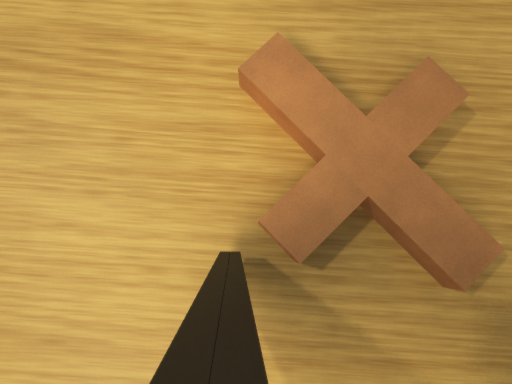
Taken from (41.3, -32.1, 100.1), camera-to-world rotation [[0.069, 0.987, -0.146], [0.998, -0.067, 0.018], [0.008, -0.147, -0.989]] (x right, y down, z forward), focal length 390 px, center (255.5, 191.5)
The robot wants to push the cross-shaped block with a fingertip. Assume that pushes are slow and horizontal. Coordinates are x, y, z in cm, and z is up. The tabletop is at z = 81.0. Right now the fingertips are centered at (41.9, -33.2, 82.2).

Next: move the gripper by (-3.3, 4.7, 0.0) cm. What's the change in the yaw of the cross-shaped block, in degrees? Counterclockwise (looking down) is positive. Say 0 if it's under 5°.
0
